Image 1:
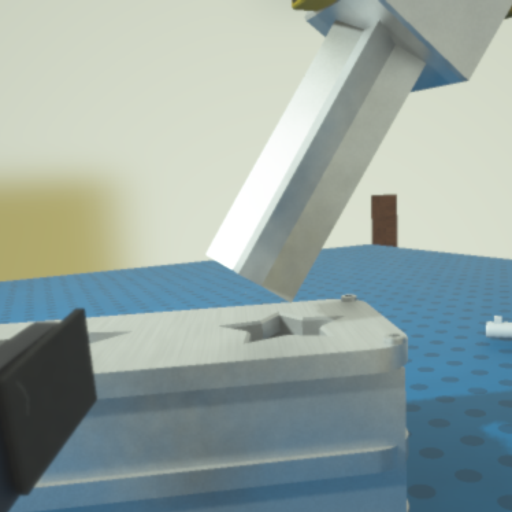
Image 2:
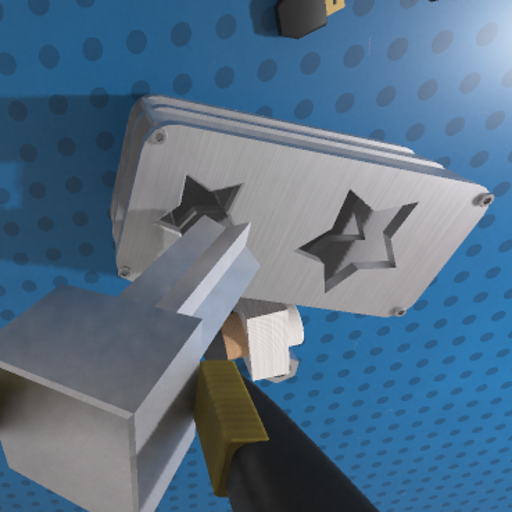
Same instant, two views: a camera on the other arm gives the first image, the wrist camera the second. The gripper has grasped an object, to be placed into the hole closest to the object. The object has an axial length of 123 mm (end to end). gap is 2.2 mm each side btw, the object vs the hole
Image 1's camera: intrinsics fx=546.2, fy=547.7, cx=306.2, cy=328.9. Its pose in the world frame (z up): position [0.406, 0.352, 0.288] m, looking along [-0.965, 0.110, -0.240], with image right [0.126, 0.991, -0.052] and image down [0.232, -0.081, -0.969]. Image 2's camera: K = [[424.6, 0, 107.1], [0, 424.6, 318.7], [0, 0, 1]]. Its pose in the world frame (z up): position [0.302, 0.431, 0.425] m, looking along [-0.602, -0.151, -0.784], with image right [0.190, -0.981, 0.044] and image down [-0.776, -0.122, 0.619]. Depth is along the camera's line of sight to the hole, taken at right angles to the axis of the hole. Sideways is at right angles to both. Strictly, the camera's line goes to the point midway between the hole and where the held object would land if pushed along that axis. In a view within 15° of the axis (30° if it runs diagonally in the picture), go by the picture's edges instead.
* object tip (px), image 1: (252, 280)
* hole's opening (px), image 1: (284, 325)
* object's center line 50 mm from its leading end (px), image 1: (326, 146)
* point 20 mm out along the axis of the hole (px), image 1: (280, 265)
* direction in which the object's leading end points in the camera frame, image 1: [-0.49, 0.87, 0.06]
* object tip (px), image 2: (224, 248)
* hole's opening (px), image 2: (201, 217)
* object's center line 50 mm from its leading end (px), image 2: (178, 302)
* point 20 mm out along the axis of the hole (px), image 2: (212, 238)
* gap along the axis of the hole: 14.9 mm
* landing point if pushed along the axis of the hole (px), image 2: (216, 232)
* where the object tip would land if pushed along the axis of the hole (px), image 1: (255, 323)
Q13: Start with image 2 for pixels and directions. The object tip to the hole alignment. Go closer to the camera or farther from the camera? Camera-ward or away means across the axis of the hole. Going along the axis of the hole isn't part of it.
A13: closer
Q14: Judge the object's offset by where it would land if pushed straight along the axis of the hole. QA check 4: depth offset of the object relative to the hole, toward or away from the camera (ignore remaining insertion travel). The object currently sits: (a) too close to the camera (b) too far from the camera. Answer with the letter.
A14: b
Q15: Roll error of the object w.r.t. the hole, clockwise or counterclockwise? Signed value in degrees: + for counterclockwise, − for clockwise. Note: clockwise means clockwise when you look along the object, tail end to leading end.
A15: 16.1
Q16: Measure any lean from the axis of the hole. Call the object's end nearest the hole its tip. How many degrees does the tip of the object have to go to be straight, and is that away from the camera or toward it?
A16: 20.9°, toward the camera
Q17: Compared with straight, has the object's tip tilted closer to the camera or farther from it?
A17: Farther from the camera.
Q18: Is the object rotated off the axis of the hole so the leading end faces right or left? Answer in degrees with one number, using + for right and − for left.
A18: 27.3
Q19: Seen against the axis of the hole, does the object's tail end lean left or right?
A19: left
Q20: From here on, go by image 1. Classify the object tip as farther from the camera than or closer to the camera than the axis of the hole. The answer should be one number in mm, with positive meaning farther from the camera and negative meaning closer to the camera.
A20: 5.7
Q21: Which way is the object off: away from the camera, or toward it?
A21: away
